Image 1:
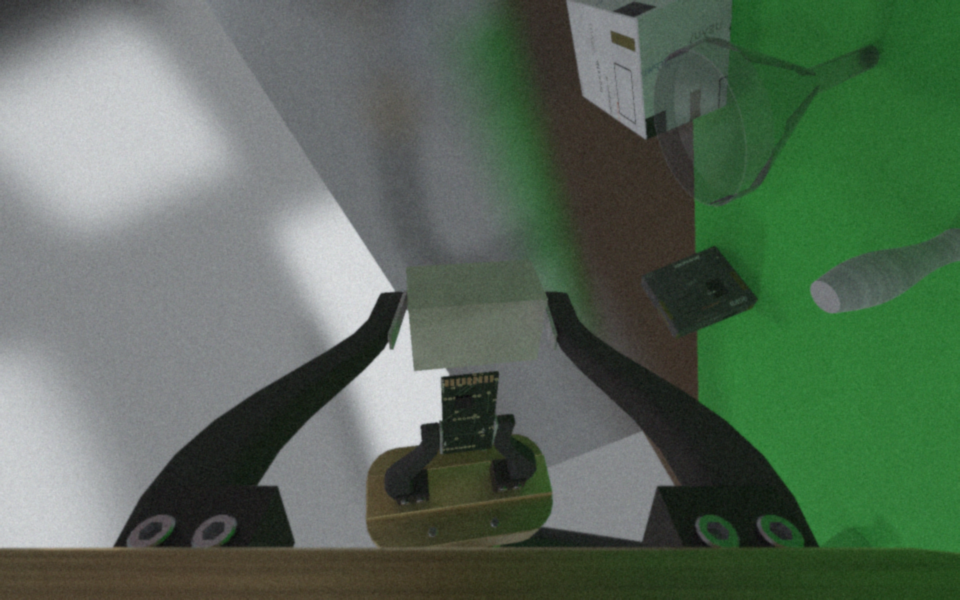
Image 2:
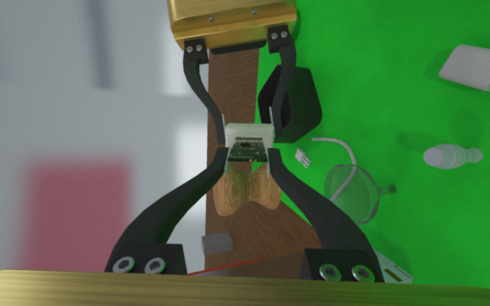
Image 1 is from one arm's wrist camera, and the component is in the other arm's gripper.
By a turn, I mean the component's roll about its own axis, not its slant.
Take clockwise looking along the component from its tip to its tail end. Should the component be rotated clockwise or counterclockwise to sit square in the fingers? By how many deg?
0°
